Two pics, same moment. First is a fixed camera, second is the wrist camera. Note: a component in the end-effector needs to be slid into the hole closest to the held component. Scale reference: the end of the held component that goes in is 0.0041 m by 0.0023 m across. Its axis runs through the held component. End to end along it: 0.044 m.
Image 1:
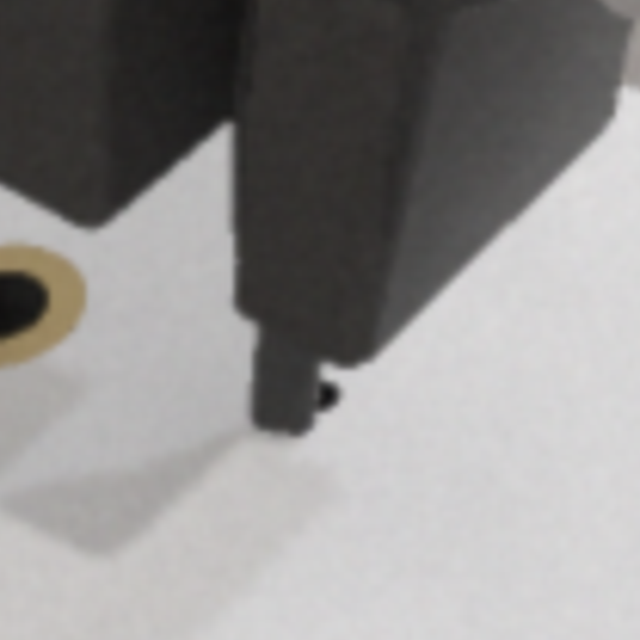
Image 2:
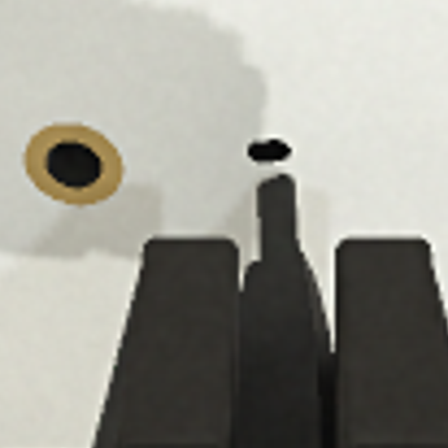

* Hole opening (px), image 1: [304, 392]
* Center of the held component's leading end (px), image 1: [281, 419]
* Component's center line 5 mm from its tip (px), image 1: [287, 365]
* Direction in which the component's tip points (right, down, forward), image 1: [-0.19, 0.77, 0.61]
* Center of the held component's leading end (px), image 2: [275, 185]
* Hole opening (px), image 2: [268, 151]
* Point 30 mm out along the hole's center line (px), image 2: [226, 369]
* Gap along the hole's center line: 1 mm
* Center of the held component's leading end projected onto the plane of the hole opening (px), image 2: [277, 177]
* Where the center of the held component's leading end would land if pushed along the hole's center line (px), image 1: [283, 433]
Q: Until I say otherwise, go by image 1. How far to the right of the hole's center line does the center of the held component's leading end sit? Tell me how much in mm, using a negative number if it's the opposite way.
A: -2
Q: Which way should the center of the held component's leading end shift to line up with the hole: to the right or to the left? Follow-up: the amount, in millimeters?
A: Right, 2 mm
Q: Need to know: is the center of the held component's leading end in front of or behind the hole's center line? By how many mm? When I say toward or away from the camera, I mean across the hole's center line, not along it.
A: In front, 3 mm
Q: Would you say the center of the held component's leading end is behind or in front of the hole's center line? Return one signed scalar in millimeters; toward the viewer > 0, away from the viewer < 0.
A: 3
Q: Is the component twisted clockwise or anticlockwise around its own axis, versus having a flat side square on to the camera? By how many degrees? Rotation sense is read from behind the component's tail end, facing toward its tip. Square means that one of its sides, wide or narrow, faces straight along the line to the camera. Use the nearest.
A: Unclear from this view: somewhere between 22° clockwise and 7° anticlockwise. I'd look again from closer, or from another side.
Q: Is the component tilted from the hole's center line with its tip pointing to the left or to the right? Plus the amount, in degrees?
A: Left, 8°
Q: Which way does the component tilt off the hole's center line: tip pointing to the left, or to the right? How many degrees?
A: Left, 8°
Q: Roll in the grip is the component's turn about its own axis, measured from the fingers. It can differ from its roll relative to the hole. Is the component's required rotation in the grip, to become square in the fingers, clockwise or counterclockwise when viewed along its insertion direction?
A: Clockwise
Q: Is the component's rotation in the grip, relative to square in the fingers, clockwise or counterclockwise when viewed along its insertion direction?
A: Counterclockwise
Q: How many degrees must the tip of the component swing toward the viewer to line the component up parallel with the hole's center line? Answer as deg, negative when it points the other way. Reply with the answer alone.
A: 4
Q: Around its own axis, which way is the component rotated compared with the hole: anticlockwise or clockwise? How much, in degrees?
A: Hard to tell from this view: probably between 3° anticlockwise and 31° anticlockwise. A closer look or another angle would help.
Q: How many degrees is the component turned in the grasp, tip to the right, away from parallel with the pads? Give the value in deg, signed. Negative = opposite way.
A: -2
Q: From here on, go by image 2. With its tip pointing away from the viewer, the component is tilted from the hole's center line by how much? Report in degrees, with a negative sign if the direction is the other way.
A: 3
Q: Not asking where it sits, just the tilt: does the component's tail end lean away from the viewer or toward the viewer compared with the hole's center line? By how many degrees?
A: Toward, 3°
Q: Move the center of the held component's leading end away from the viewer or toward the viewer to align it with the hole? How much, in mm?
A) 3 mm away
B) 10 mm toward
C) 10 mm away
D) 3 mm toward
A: D
